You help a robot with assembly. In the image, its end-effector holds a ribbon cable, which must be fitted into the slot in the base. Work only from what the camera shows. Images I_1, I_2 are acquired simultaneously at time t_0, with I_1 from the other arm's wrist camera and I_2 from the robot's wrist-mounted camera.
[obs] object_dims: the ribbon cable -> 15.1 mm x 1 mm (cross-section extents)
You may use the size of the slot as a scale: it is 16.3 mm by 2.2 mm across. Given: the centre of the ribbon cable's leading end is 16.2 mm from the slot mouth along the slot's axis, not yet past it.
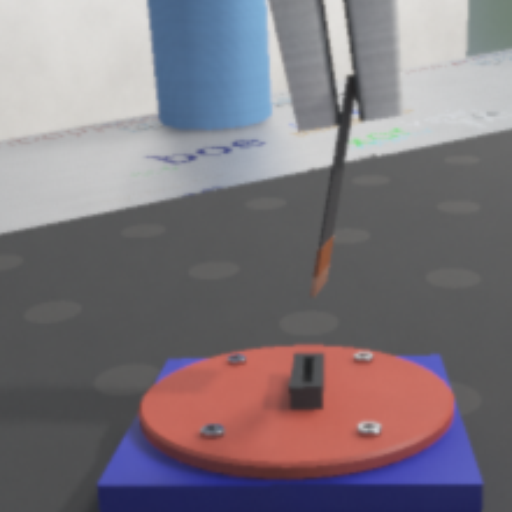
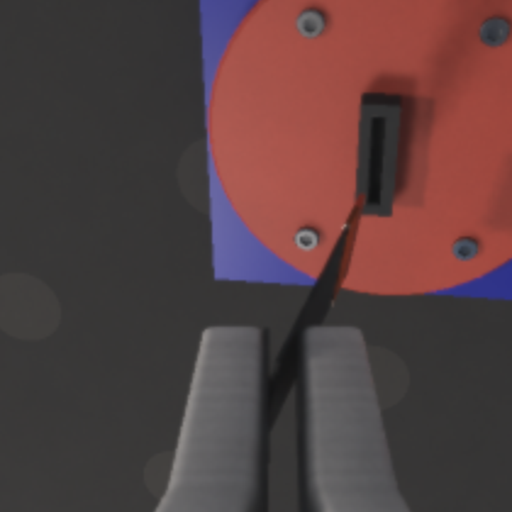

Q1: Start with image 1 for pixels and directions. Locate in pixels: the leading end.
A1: (318, 288)

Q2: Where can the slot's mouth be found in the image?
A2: (307, 368)

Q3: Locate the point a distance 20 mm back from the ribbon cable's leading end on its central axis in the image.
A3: (333, 194)

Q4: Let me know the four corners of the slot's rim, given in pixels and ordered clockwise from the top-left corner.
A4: (303, 356), (313, 356), (311, 382), (300, 382)

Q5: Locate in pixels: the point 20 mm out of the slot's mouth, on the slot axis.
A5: (304, 276)

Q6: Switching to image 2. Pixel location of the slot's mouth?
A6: (376, 162)

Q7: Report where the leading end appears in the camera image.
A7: (353, 234)

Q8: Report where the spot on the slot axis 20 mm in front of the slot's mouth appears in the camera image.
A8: (370, 221)

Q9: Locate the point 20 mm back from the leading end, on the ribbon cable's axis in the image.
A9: (320, 302)

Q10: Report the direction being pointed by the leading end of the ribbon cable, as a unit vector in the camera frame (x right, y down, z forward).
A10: [0.29, -0.58, 0.76]

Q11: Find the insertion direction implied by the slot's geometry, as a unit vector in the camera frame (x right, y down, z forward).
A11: [0.12, -0.60, 0.79]

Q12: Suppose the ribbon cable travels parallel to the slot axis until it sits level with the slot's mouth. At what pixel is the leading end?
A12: (359, 186)

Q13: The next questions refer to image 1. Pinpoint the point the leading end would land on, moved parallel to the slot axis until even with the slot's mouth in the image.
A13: (320, 361)

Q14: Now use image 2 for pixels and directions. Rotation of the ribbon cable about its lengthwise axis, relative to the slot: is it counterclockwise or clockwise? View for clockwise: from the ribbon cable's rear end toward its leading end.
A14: Clockwise

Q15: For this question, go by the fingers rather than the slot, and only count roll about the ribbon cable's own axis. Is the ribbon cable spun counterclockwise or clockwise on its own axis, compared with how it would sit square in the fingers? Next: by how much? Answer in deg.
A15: Clockwise, 9 degrees

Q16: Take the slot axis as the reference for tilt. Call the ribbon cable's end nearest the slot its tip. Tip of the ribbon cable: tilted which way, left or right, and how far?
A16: 10° to the right

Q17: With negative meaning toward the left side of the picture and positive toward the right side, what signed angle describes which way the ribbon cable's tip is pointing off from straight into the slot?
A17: +10°

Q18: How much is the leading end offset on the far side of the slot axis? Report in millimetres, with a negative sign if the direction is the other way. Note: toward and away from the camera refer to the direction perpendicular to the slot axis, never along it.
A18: +4.9

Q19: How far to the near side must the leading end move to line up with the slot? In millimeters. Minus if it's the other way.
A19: +4.9

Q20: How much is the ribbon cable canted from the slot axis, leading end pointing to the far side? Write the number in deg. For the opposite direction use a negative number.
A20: -1

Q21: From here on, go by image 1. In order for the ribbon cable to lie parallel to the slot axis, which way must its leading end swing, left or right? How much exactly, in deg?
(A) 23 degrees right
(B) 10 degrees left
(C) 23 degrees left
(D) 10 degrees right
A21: D
